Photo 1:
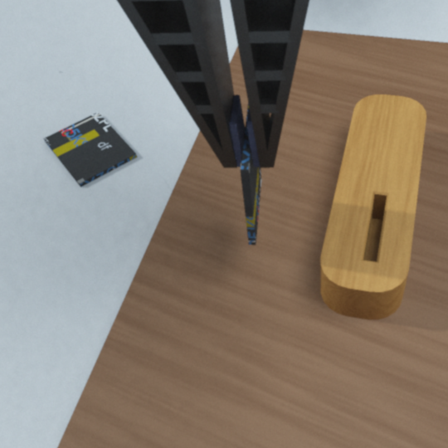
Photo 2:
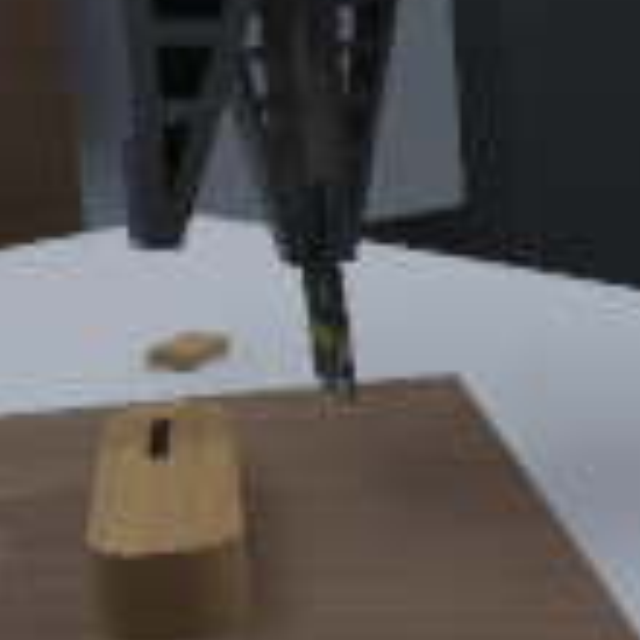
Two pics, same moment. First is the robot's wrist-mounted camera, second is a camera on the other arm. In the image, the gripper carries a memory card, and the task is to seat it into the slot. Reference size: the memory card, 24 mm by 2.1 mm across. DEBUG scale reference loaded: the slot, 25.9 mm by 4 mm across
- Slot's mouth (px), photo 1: (375, 225)
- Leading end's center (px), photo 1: (255, 211)
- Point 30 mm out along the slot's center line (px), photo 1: (384, 152)
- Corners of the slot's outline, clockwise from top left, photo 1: (374, 192), (387, 194), (376, 260), (363, 258)
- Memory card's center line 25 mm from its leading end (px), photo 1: (250, 153)
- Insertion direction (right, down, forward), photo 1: [0.03, 0.58, 0.81]
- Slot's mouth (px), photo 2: (159, 436)
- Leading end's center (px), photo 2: (336, 389)
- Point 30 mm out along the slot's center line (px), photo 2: (143, 286)
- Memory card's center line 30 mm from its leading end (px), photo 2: (316, 240)
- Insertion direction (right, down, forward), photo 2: [0.10, 0.94, 0.32]
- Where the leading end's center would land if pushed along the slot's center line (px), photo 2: (337, 412)
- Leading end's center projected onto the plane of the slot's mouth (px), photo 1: (257, 222)
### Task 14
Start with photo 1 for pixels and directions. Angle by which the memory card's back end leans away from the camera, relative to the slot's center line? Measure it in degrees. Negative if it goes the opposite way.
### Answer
-2
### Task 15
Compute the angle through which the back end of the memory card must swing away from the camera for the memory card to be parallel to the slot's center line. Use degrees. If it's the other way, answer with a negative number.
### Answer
2
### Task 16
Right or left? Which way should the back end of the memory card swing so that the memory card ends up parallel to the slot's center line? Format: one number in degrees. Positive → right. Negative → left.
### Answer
-3
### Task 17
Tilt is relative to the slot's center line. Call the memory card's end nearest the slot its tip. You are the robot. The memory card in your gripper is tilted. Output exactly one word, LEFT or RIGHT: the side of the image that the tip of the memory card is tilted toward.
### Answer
LEFT
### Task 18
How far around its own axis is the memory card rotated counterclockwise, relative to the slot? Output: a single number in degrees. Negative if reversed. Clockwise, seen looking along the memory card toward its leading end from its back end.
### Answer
10
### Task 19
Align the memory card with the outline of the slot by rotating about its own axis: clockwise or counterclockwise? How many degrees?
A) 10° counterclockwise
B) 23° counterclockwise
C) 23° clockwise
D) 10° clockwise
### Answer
D
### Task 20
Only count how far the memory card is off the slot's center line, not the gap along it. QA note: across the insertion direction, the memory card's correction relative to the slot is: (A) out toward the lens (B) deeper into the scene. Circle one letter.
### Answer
A
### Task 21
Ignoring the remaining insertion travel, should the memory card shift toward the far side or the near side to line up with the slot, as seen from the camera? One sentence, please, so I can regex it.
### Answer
It should shift toward the near side.
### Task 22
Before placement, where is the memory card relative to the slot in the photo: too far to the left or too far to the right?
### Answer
It's too far to the left.
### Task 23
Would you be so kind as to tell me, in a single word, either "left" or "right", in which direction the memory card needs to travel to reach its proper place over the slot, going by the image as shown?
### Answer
right
